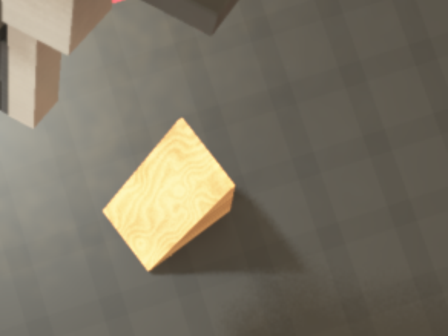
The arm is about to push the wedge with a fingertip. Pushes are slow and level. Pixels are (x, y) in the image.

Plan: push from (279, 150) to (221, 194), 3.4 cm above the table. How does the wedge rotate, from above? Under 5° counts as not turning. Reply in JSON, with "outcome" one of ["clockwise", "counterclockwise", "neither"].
{"outcome": "clockwise"}
